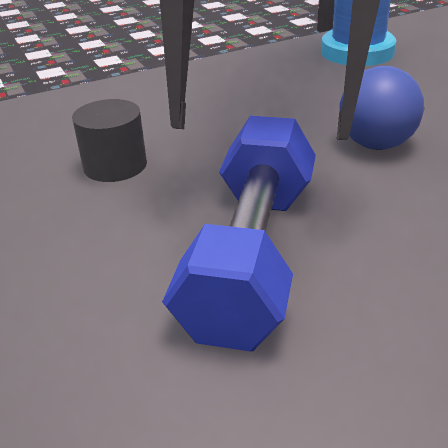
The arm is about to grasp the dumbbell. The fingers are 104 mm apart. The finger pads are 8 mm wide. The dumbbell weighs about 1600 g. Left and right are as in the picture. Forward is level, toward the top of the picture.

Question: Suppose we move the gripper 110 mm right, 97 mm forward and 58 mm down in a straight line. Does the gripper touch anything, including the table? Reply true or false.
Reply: true
